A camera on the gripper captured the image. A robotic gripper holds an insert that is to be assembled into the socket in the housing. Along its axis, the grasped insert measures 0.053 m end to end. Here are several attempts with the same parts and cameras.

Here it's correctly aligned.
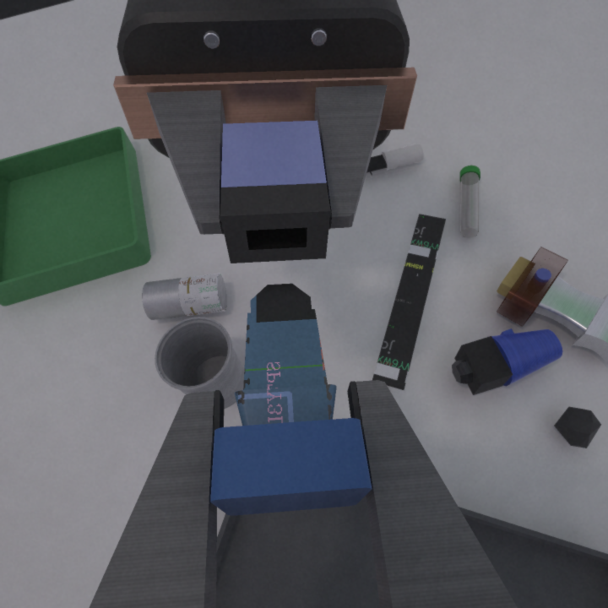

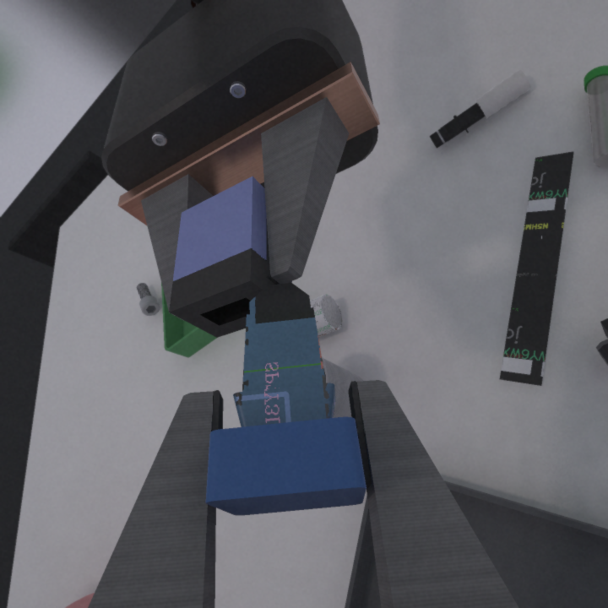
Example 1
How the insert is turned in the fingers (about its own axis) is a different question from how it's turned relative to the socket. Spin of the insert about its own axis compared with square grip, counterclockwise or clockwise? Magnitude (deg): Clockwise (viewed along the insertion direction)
counterclockwise, 6 deg
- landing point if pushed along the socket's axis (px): (280, 286)

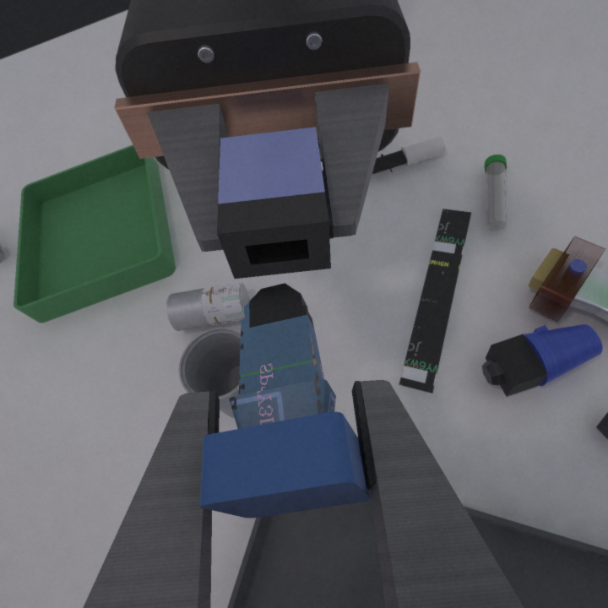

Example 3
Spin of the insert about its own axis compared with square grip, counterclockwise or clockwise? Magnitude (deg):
counterclockwise, 15 deg
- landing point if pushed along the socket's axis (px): (273, 254)

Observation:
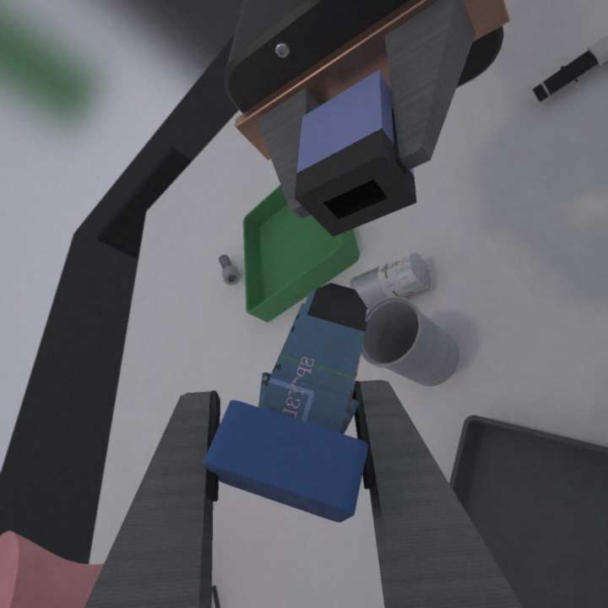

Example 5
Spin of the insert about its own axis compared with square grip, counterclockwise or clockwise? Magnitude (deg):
clockwise, 1 deg
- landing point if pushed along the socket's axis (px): (344, 206)

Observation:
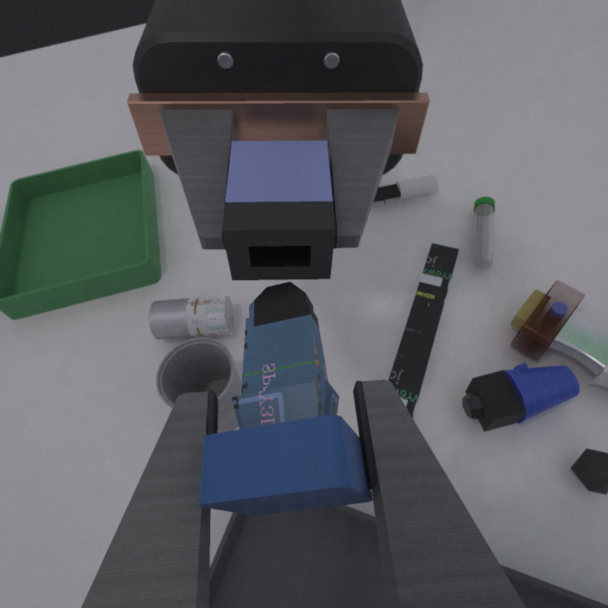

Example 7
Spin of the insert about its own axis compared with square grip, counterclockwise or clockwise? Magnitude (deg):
counterclockwise, 18 deg
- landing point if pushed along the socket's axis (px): (280, 258)

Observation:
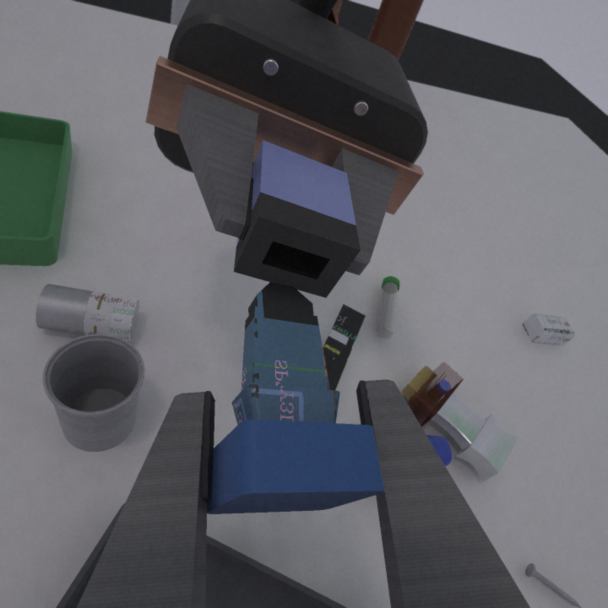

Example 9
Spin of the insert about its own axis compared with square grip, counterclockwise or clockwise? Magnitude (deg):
clockwise, 23 deg
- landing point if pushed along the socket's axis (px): (279, 265)

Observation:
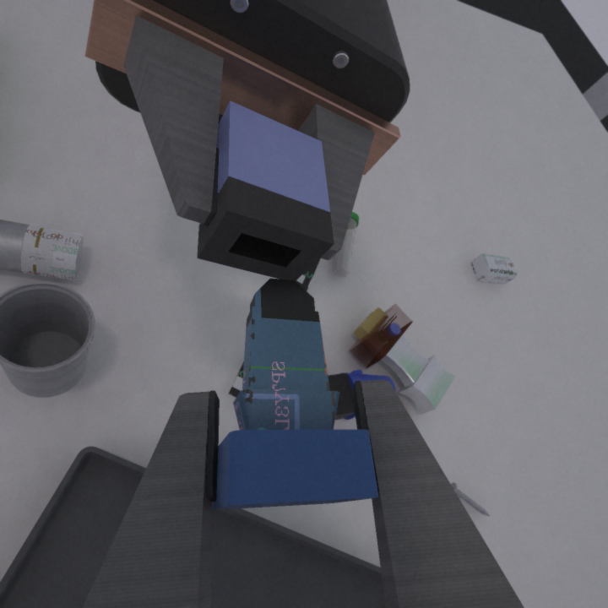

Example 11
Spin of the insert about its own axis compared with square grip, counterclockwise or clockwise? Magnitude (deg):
clockwise, 16 deg
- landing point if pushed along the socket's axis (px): (279, 260)

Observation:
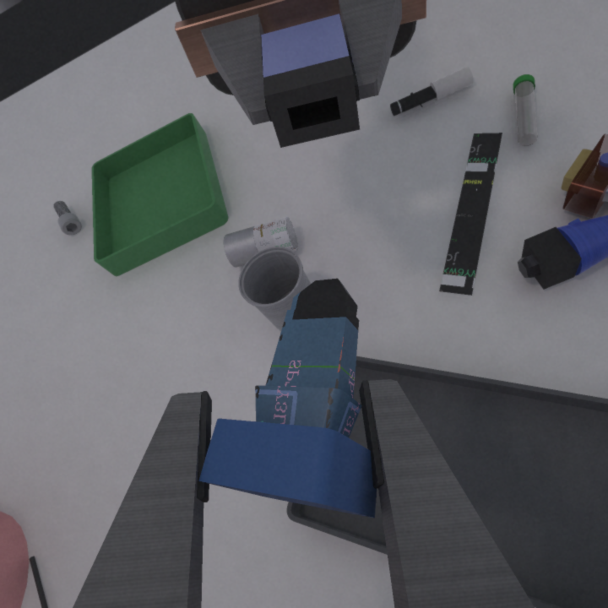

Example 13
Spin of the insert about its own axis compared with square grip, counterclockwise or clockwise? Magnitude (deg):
counterclockwise, 30 deg
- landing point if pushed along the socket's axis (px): (308, 117)
